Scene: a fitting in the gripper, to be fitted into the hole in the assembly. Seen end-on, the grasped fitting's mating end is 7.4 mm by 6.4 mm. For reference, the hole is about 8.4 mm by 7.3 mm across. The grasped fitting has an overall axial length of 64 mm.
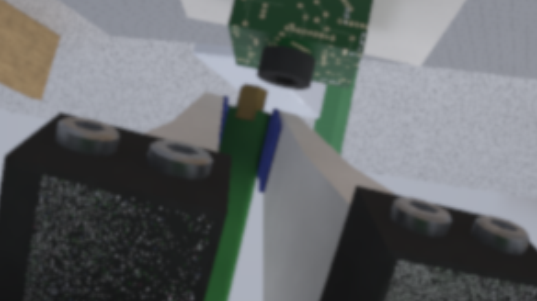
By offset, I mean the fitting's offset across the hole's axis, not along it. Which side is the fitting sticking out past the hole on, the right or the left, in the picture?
left
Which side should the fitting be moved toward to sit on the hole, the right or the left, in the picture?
right
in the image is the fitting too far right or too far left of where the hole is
too far left
